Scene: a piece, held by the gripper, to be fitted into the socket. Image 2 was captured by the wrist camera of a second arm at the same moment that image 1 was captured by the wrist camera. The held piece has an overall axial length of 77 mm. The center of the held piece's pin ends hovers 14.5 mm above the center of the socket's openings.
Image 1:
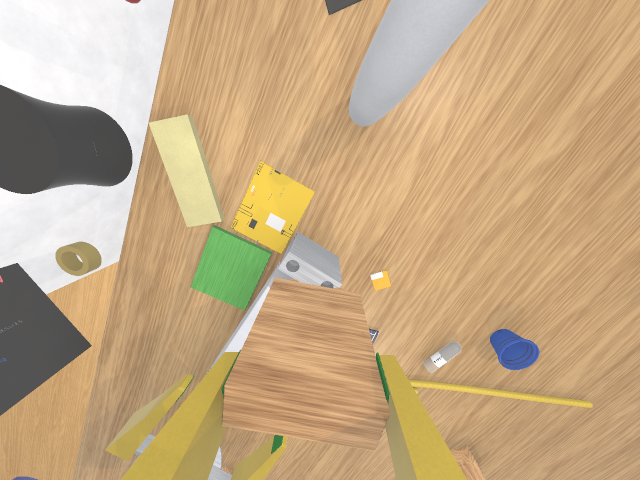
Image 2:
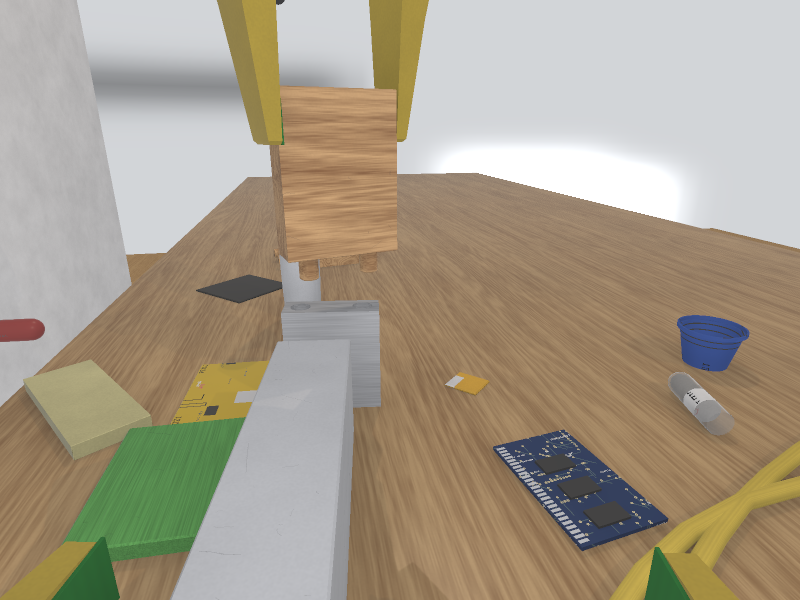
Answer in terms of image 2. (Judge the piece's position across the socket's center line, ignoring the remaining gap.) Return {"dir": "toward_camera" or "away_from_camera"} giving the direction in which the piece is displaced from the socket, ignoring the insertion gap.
{"dir": "away_from_camera"}
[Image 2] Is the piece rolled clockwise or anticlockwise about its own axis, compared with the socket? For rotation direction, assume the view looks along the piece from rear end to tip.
Anticlockwise
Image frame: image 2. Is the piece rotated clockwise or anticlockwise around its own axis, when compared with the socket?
Anticlockwise
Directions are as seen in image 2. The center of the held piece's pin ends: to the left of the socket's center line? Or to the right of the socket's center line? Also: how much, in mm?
Right, 4 mm
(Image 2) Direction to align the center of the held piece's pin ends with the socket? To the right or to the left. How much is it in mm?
Left, 4 mm
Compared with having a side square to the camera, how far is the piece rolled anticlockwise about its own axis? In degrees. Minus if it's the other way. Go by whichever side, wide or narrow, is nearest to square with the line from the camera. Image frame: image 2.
18.7
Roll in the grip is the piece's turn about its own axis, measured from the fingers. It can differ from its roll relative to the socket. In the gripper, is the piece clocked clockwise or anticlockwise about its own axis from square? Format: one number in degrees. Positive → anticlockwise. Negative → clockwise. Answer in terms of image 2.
-11.4
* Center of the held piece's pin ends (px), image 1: (315,288)
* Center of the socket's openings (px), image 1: (310,276)
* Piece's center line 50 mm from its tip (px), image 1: (309,350)
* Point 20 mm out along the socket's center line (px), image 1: (307,292)
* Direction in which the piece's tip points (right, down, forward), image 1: [0.03, -0.31, 0.95]
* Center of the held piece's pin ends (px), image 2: (339,274)
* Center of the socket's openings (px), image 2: (331,306)
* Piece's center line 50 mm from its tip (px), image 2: (334,159)
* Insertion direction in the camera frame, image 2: [0.00, 0.94, 0.33]
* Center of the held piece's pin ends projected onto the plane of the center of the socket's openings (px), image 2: (341,304)
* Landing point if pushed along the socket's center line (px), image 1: (316,277)
